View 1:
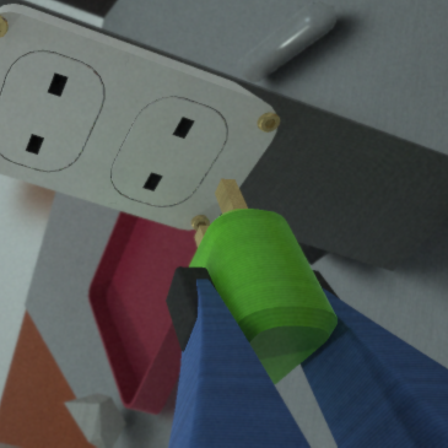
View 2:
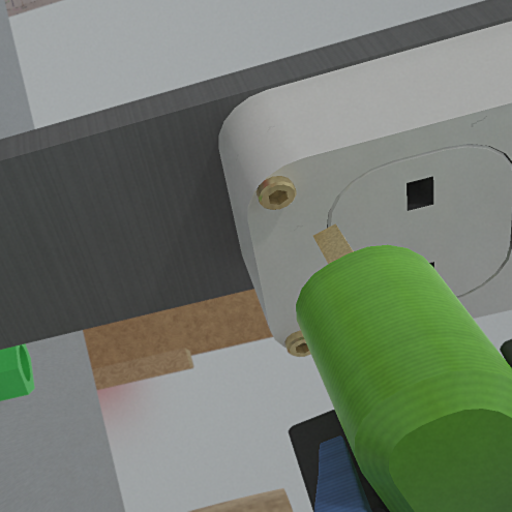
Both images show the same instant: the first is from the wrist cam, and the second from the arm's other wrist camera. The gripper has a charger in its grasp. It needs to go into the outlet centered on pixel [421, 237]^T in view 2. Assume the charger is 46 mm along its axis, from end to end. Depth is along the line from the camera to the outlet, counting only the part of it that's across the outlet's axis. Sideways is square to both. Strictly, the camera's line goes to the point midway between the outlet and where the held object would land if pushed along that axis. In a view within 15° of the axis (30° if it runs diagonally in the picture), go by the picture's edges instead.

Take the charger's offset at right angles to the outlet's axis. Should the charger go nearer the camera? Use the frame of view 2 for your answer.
No
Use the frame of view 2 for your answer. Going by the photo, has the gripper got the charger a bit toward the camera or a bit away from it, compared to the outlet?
A bit toward the camera, 11.3 mm.
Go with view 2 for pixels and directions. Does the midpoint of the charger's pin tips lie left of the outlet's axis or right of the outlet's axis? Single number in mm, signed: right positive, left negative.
-12.6
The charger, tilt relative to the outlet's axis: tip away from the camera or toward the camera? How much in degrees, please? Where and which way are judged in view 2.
away, 14 deg
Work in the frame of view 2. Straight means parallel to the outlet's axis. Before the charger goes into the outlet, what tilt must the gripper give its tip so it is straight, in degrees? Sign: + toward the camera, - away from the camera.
+14°
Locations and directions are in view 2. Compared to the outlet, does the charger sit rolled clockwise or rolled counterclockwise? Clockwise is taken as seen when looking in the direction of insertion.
counterclockwise
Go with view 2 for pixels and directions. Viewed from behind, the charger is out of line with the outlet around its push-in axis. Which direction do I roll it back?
Clockwise
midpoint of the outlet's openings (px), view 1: (167, 155)
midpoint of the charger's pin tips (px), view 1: (212, 209)
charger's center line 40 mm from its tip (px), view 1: (257, 334)
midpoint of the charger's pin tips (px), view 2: (363, 290)
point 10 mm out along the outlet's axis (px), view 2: (447, 277)
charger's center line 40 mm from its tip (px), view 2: (477, 482)
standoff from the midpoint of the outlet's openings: 14.2 mm
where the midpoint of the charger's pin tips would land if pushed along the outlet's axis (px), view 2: (332, 231)
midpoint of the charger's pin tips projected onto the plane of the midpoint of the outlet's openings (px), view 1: (197, 185)
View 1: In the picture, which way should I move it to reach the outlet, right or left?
left
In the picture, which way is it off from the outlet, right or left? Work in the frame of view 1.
right
